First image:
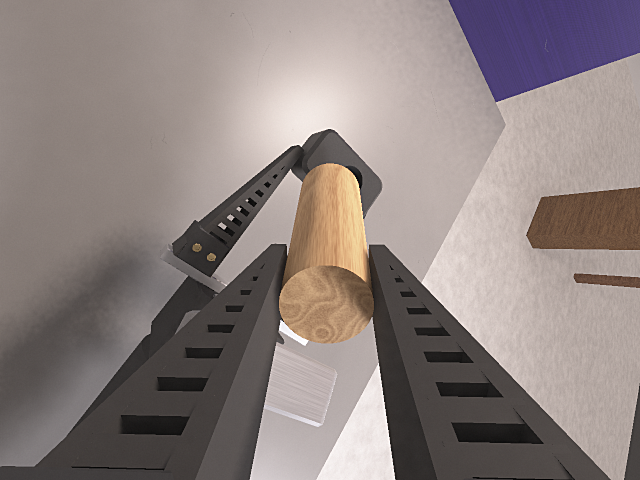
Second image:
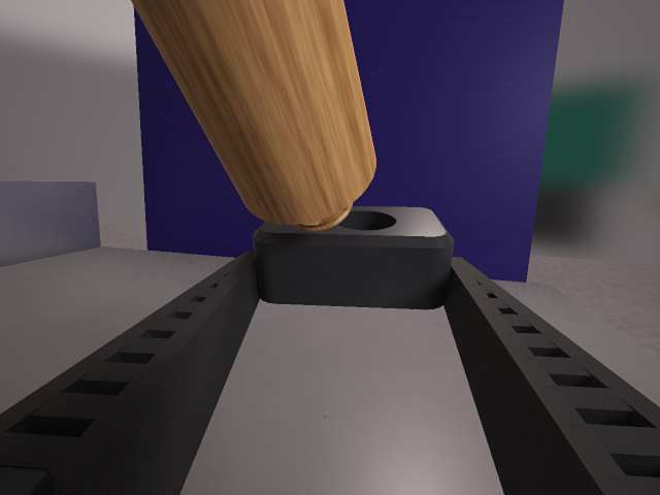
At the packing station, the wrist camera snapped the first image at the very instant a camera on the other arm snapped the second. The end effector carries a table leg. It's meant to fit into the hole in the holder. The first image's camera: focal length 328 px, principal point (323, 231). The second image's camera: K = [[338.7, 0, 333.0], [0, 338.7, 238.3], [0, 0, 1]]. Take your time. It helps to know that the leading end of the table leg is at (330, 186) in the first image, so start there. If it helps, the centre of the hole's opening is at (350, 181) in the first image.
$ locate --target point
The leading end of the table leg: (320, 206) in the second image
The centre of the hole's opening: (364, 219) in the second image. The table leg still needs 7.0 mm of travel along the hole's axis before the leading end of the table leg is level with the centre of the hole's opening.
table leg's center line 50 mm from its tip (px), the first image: (329, 223)
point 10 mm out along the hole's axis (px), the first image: (360, 180)
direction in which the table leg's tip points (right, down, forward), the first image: [0.03, -0.40, 0.91]
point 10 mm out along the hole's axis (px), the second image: (365, 182)
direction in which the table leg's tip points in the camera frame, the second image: [0.22, 0.61, 0.76]
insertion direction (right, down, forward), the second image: [0.00, 0.93, 0.37]
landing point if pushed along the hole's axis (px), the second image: (320, 235)
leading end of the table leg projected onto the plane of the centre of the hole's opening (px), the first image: (324, 186)
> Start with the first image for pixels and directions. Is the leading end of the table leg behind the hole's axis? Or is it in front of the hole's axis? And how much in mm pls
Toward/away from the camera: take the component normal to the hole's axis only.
in front, 16.0 mm
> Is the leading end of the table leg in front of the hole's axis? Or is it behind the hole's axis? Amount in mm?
in front, 16.0 mm
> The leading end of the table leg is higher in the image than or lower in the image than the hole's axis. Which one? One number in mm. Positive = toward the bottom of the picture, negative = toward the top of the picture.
3.0
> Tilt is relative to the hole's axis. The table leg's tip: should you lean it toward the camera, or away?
toward
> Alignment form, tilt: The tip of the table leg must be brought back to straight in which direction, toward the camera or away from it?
The tip must be brought back 29° toward the camera.
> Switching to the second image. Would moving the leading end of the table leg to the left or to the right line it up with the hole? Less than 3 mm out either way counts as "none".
right
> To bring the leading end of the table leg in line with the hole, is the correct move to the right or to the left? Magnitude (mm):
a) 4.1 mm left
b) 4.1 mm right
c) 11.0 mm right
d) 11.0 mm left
c
